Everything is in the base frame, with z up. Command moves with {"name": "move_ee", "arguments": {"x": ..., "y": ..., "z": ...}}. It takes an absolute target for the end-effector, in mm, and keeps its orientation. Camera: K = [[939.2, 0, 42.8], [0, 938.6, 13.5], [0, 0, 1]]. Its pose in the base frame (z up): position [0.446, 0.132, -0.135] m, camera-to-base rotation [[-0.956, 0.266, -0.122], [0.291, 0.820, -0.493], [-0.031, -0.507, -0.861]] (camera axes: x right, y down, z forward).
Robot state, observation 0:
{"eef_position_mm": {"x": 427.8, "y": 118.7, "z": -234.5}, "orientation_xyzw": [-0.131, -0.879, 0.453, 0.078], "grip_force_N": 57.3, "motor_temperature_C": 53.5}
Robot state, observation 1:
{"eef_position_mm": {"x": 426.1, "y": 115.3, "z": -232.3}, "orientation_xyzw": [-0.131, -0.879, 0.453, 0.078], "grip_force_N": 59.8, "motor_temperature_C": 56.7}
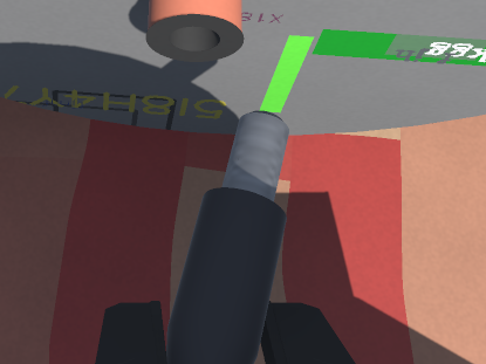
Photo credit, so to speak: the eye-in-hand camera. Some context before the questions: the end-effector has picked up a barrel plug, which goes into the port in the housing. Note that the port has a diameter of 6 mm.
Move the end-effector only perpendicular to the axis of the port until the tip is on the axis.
{"name": "move_ee", "arguments": {"x": 433.3, "y": 112.4, "z": -234.3}}
